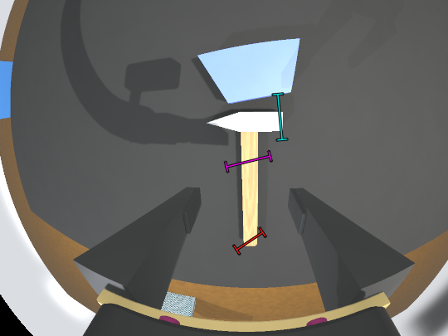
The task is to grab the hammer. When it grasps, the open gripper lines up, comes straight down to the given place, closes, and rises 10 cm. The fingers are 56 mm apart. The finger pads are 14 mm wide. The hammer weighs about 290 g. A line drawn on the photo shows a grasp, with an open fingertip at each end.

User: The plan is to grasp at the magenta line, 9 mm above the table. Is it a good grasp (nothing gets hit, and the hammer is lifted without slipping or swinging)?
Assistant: Yes.
